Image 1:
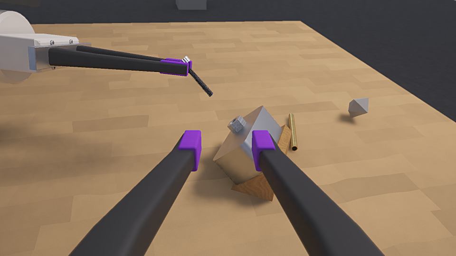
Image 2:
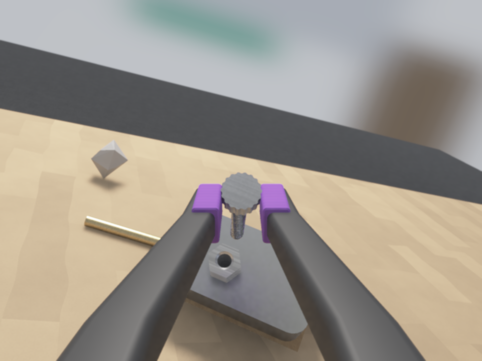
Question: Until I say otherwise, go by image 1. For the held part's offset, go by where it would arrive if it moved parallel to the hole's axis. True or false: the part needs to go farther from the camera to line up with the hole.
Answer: True
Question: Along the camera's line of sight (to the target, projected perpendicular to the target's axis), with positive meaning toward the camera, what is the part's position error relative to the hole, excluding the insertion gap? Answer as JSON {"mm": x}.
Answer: {"mm": 6.7}
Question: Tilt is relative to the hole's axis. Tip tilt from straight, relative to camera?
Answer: 3° away from the camera.
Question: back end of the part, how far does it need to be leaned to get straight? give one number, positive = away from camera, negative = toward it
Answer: +3°
